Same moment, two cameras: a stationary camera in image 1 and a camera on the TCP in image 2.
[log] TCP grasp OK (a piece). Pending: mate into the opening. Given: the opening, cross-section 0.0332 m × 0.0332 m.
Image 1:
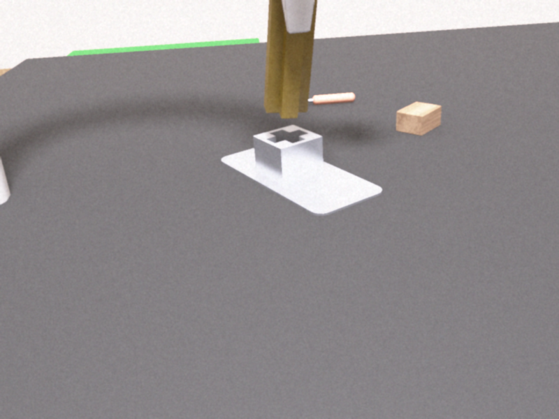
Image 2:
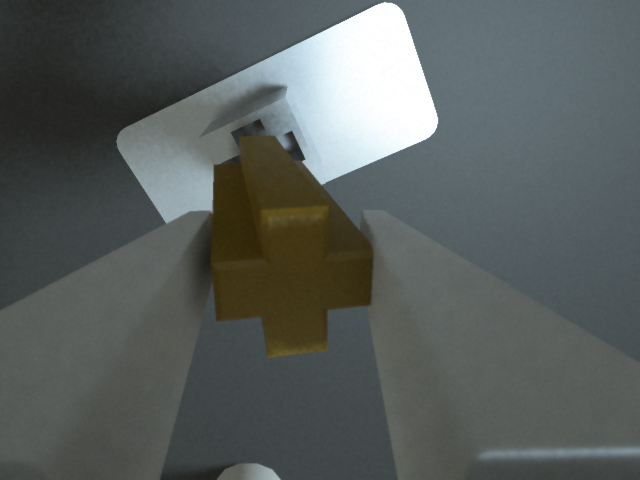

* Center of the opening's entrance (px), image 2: (263, 161)

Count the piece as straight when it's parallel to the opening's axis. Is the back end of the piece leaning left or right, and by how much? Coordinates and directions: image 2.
Right, 7.9°
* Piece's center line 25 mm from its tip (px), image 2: (265, 196)
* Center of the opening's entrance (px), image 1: (287, 136)
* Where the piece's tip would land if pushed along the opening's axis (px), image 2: (263, 161)
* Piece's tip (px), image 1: (285, 109)

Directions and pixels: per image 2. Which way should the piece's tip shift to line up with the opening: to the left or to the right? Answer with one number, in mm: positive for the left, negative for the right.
-0.1
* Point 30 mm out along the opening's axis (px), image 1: (285, 99)
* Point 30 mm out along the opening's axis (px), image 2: (257, 185)
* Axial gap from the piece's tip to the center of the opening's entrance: 21.9 mm

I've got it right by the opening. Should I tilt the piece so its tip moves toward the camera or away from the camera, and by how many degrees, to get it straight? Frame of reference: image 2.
Tip toward the camera, 7.6°

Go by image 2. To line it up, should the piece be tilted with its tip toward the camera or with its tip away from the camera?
Tilt it 7.6° with its tip toward the camera.

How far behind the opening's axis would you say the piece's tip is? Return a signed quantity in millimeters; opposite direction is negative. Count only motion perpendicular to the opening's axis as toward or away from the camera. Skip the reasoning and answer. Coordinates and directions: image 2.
0.3
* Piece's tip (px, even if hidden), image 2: (258, 178)

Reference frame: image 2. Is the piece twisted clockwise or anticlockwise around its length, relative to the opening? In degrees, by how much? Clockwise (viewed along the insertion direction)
24.5° clockwise

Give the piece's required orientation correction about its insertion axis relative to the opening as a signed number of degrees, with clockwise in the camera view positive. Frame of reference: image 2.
-24.5°
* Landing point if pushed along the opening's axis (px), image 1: (287, 136)
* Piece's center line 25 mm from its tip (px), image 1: (287, 79)
